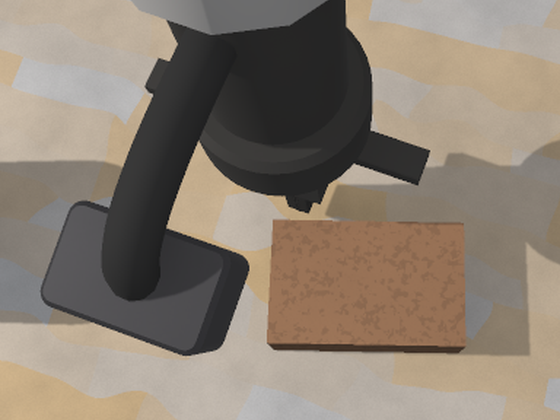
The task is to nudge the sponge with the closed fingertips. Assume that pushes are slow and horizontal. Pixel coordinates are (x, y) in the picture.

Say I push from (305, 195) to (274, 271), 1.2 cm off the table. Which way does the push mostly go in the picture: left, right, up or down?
down

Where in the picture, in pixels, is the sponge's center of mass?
(367, 287)

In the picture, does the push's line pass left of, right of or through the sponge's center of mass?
Left of it

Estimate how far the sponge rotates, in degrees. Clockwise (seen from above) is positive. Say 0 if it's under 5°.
-27
